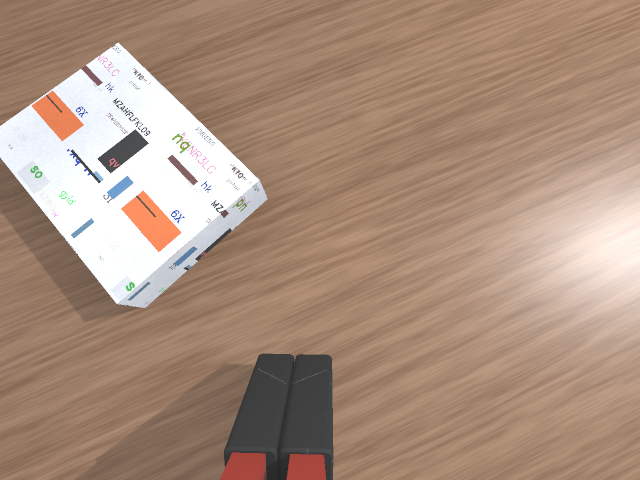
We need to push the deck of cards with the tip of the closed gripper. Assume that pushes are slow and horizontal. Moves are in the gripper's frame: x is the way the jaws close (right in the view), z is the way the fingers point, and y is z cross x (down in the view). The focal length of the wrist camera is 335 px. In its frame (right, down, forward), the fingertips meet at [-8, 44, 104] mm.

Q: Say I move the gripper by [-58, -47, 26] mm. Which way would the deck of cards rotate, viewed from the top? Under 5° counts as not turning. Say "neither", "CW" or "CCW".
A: CW
